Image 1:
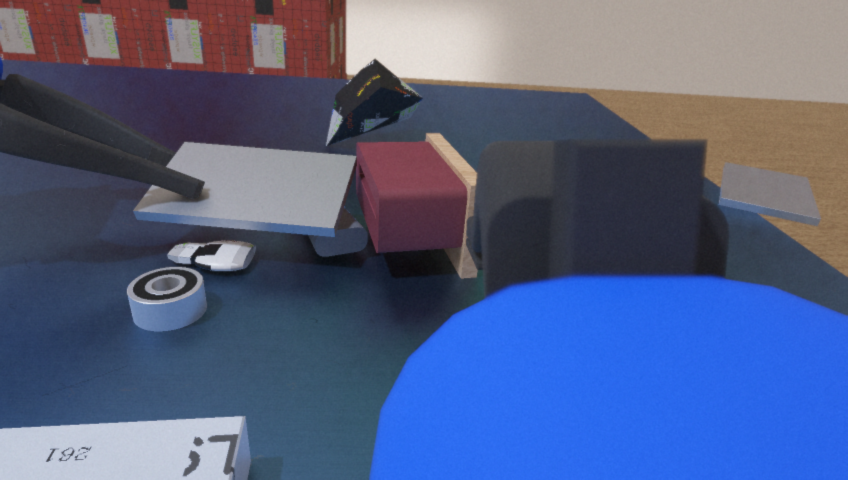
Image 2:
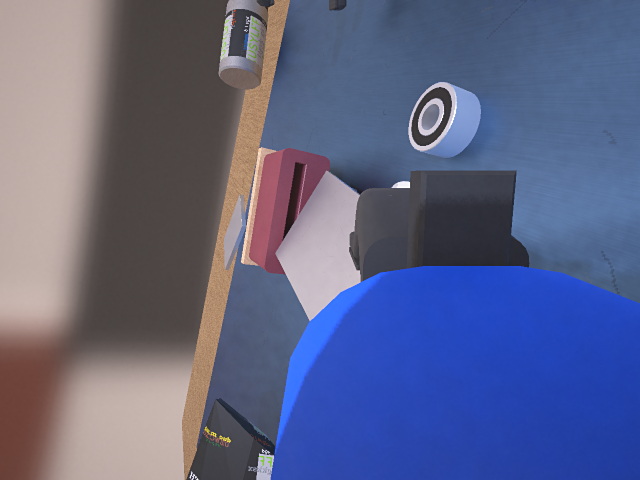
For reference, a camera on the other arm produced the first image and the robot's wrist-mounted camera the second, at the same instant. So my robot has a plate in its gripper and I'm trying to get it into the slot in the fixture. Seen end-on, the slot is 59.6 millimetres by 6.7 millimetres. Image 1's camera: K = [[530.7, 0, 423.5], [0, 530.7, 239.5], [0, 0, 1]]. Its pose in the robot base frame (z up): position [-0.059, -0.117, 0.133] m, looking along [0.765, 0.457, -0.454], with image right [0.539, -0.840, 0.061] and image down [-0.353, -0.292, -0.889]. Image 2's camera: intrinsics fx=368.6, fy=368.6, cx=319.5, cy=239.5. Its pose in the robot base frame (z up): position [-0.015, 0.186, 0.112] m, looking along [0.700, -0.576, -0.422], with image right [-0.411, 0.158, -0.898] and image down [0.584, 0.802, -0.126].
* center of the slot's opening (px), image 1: [366, 187]
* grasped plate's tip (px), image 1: [346, 193]
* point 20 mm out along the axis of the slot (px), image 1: [326, 188]
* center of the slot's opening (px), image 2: [293, 211]
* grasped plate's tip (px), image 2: [303, 214]
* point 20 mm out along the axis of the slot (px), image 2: [305, 213]
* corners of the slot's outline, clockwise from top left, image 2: [296, 162], [306, 164], [290, 259], [280, 258]
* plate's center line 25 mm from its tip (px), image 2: [317, 231]
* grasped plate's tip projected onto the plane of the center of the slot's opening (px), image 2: [298, 213]
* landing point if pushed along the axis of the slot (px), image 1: [366, 192]
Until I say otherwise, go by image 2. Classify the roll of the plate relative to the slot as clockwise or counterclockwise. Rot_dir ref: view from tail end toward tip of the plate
clockwise
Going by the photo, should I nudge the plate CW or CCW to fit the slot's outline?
Nudge it 17° CCW.
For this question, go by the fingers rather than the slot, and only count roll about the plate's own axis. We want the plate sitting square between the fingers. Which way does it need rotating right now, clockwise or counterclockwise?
It needs rotating counterclockwise, by 28°.
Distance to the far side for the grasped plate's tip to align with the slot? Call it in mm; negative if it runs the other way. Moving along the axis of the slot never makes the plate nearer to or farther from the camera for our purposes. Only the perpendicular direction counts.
-3.3
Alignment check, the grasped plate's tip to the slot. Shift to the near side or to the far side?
near side
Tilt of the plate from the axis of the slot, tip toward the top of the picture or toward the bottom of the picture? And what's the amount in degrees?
up, 18 degrees
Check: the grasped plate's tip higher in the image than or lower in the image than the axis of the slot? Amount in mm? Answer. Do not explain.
lower, 0.6 mm
